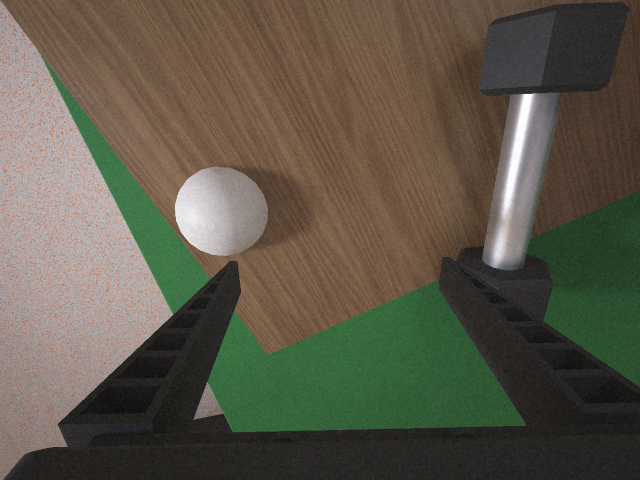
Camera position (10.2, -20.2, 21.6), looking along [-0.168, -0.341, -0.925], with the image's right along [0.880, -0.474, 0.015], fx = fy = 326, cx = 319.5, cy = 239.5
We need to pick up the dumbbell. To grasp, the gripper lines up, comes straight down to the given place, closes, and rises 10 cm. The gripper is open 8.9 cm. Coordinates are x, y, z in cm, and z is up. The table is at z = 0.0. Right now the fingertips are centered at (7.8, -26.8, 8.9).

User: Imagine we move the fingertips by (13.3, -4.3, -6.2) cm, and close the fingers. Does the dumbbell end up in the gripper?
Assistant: Yes.

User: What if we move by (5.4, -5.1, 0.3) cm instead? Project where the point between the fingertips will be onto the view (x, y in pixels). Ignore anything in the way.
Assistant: (496, 315)

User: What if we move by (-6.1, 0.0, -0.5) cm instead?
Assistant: (227, 323)

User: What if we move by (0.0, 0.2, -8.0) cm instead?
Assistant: (329, 214)

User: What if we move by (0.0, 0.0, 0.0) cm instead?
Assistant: (340, 274)
